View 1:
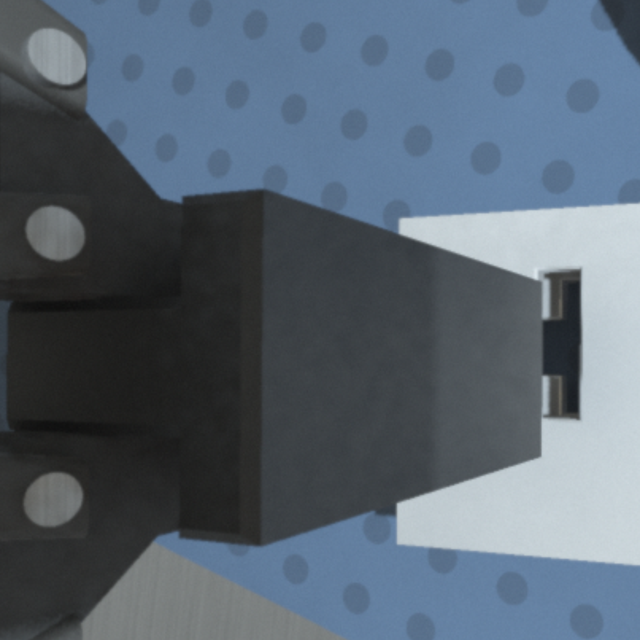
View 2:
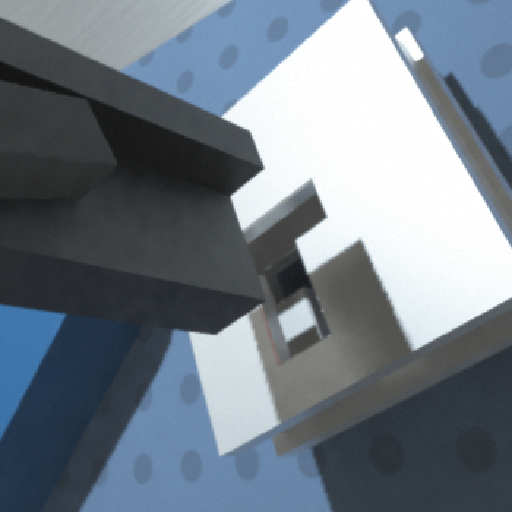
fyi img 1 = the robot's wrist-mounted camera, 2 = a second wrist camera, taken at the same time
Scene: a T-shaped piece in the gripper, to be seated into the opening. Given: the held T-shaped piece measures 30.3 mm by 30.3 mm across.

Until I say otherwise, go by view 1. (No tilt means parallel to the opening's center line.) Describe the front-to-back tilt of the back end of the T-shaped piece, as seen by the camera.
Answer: Leaning away from the camera
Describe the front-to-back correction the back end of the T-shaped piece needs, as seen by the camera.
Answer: Leaning toward the camera
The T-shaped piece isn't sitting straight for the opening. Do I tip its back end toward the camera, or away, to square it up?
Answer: Toward
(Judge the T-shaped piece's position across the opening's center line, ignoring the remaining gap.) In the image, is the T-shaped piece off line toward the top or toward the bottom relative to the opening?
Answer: Toward the bottom
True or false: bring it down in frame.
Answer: False
